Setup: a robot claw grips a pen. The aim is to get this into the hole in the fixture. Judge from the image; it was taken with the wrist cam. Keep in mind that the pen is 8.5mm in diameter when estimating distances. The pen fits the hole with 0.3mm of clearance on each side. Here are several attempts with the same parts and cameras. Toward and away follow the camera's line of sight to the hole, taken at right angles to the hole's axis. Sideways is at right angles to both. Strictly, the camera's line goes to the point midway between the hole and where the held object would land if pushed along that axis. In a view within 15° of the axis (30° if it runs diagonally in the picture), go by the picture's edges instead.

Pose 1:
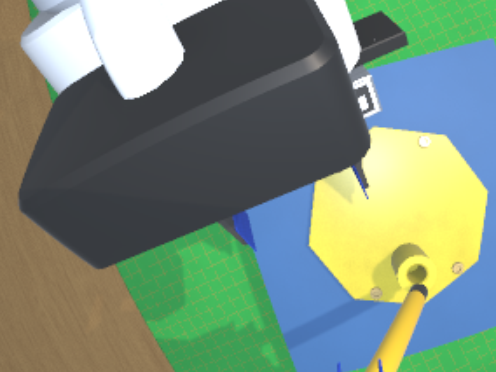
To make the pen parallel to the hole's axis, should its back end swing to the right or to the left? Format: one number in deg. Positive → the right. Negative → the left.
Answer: 17.9
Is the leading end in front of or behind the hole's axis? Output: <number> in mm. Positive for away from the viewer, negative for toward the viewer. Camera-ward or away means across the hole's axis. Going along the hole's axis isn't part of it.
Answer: 6.4
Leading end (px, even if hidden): (419, 291)

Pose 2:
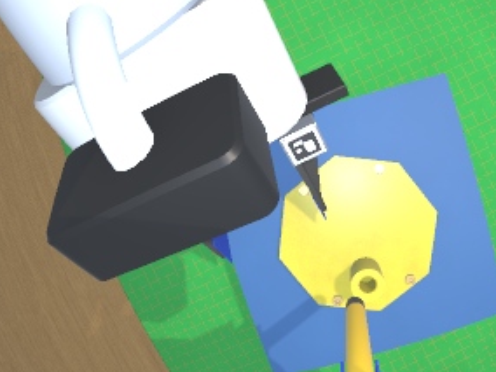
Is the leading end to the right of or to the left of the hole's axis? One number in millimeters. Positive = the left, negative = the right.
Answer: 7.4
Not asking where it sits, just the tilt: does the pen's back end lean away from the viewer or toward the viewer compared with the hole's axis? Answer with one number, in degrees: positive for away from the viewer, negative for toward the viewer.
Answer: -1.1
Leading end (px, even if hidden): (355, 304)
